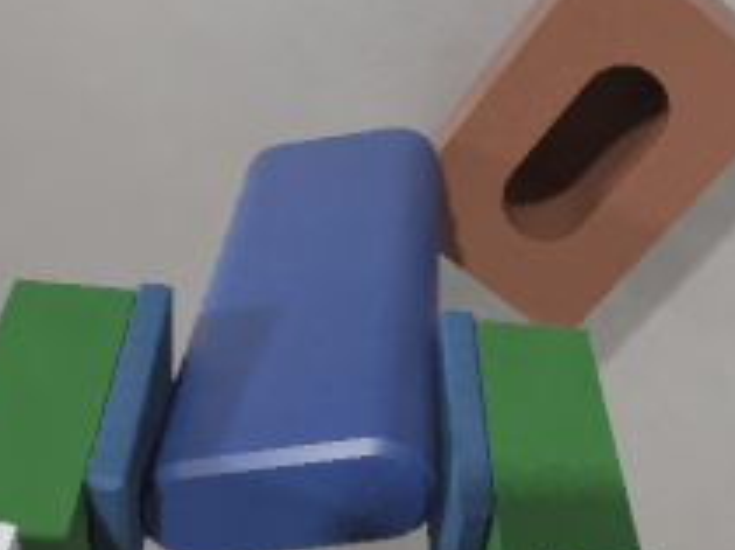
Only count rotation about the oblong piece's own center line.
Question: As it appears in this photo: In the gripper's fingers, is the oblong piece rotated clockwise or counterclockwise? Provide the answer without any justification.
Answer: counterclockwise
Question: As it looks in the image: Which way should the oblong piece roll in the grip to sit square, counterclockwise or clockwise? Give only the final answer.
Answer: clockwise
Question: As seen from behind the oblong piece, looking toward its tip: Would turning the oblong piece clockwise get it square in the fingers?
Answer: yes
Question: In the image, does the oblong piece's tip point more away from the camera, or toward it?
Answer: away
